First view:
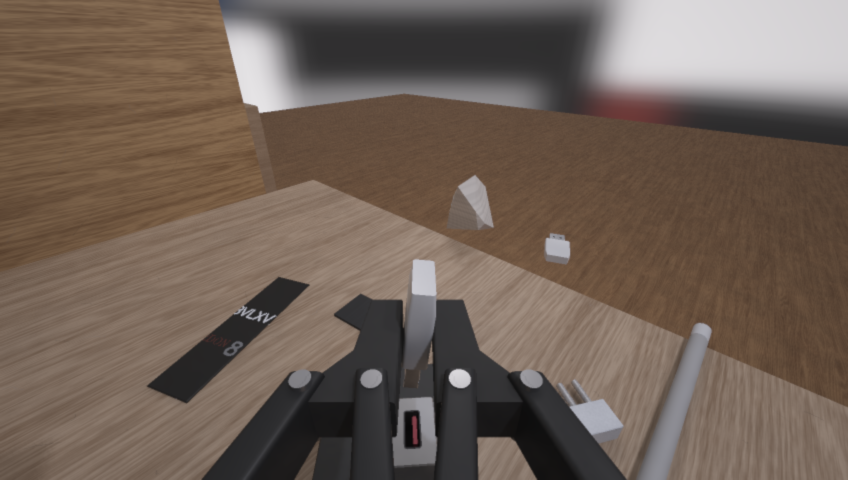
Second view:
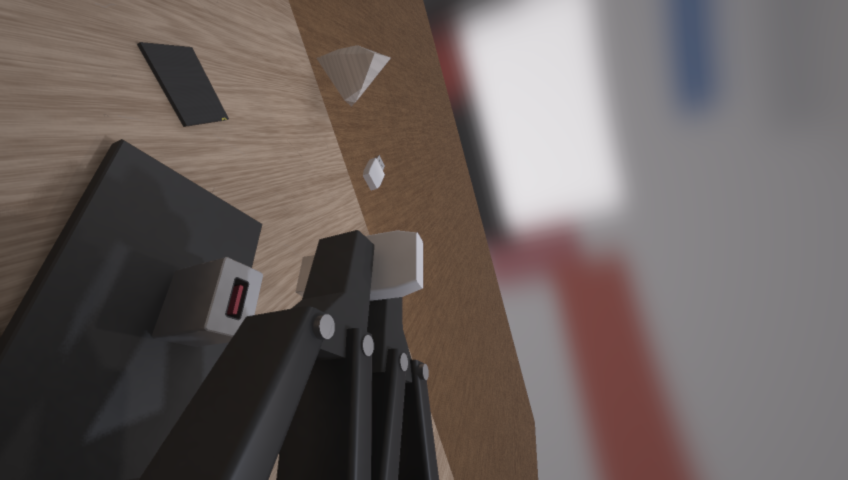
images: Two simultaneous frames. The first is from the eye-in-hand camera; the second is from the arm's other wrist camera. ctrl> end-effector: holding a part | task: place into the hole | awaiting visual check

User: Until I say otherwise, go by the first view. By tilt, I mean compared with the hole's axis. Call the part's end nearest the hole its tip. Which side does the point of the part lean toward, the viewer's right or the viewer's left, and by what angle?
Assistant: The viewer's left, 6°

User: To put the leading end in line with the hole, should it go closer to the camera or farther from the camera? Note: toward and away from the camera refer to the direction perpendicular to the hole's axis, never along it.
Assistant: closer

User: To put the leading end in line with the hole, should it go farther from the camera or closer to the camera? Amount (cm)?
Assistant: 0.29 cm closer

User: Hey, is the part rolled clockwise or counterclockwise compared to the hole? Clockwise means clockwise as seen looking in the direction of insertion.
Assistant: clockwise
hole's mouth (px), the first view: (412, 428)
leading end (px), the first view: (411, 371)
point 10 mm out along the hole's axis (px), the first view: (411, 411)
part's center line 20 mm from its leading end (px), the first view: (417, 325)
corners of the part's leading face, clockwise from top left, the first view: (404, 356), (418, 357), (417, 388), (403, 387)
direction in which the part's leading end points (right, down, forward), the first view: [-0.11, 0.87, 0.49]
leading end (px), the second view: (302, 276)
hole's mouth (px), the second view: (237, 298)
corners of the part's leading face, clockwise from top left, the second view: (302, 256), (310, 262), (303, 297), (294, 292)
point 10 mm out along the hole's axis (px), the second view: (260, 293)
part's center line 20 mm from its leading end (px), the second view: (361, 268)
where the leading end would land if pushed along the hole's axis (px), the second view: (240, 290)
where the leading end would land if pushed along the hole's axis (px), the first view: (412, 420)
